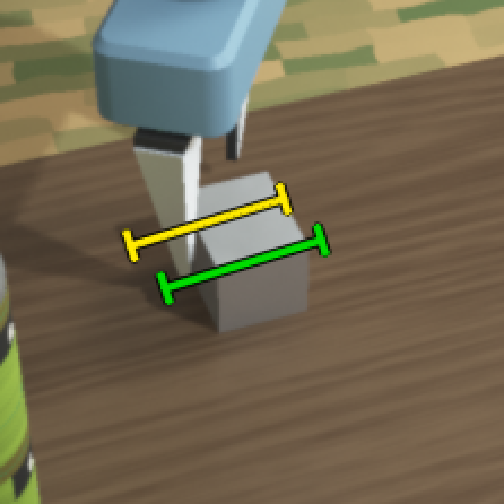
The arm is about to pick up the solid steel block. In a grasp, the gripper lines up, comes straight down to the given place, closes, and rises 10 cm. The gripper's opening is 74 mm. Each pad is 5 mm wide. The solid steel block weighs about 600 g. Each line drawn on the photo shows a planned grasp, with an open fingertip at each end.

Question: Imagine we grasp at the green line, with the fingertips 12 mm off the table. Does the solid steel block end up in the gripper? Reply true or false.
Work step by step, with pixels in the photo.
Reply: Open fingertips: (165, 288) and (321, 240)
Way in: clear.
The fingers overlap it by 26 mm from their tips.
Width at the pads: 40 mm
Once gripped, the pads press on it about 5° from head-on.
Weight: about 600 g
Center of mass: (243, 251), 1 mm horizontally from the middle of where it's gripped
The pads can hold that.
Answer: true
